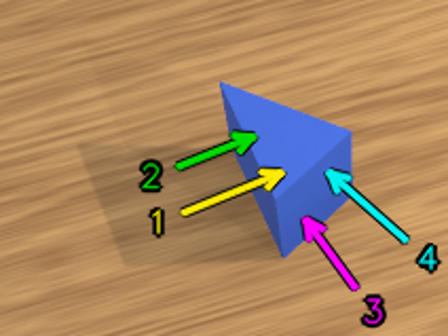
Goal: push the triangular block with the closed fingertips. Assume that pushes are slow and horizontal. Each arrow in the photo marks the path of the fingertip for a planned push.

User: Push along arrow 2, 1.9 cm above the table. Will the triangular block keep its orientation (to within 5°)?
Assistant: No
